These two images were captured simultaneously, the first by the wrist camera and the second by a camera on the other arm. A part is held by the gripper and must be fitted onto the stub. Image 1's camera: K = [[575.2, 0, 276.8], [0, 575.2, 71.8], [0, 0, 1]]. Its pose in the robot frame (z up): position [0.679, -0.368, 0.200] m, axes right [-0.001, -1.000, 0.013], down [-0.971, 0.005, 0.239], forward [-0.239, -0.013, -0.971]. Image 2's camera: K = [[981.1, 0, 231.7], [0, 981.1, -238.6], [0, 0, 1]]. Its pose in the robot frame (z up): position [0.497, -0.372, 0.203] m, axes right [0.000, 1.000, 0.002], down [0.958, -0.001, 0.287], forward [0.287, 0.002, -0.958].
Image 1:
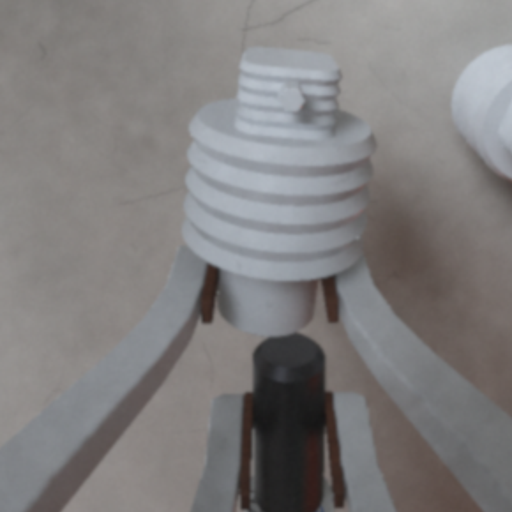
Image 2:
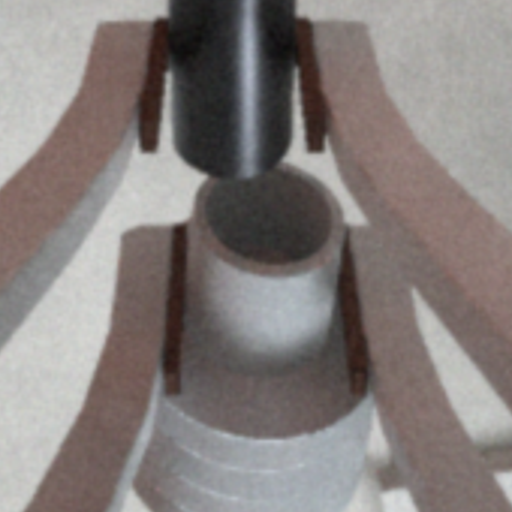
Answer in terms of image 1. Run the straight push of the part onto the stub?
Not yet. Swing the part's back end 5° left, pivoting on its leading end. Move the part 5.2 mm right and 1.0 mm away from the camera. Then push it straight on.
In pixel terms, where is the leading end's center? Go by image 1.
(265, 305)
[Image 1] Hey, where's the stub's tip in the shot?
(289, 348)
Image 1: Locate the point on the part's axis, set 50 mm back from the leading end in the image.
(287, 86)
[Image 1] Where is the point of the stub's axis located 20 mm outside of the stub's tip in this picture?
(289, 266)
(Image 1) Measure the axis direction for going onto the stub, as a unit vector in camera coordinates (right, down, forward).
[0.00, 0.99, 0.16]
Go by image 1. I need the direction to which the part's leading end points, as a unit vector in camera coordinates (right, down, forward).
[-0.09, 0.98, 0.19]
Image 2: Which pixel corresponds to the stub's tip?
(232, 144)
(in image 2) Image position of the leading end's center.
(269, 212)
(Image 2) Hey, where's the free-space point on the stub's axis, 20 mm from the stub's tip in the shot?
(232, 253)
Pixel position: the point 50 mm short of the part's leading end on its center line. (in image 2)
(234, 461)
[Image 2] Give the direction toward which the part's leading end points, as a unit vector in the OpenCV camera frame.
[0.10, -0.94, -0.33]
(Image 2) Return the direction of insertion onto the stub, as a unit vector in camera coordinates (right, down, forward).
[0.00, -0.93, -0.36]
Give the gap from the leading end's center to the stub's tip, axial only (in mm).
11.2 mm
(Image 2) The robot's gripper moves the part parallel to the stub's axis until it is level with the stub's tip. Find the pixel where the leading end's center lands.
(270, 149)
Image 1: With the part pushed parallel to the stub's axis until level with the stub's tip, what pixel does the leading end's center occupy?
(266, 351)
